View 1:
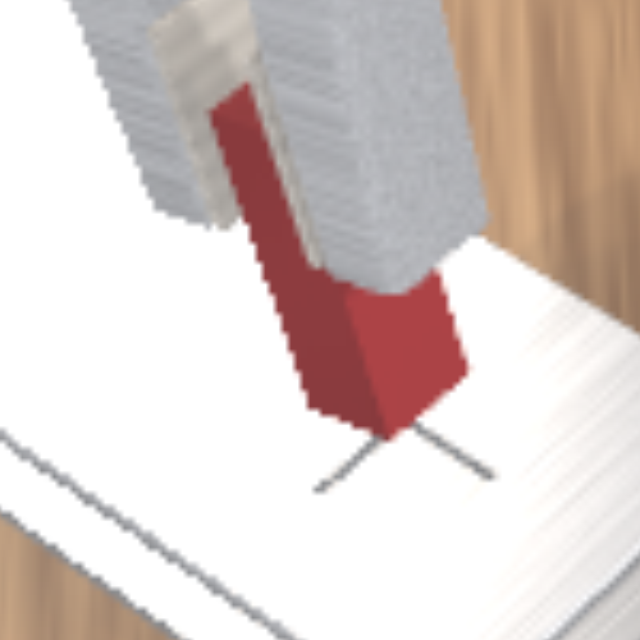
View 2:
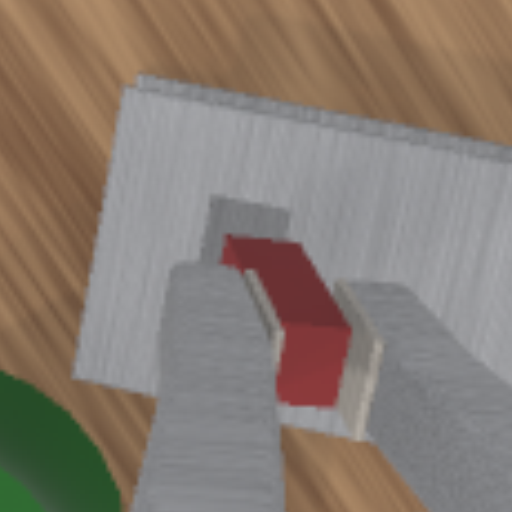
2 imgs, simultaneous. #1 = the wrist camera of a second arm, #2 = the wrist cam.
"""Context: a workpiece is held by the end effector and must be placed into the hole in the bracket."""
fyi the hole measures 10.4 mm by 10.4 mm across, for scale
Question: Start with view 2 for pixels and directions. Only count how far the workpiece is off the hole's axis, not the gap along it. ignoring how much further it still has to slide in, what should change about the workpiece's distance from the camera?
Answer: make it closer
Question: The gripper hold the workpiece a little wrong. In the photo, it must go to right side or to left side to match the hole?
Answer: Left side
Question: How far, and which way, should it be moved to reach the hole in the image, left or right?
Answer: 2.8 mm left
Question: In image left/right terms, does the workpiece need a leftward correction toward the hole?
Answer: Yes
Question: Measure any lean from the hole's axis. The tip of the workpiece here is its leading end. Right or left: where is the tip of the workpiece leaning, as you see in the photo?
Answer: left
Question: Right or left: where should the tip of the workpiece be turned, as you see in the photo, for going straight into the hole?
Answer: right
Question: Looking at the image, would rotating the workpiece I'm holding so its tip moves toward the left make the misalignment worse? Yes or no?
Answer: Yes
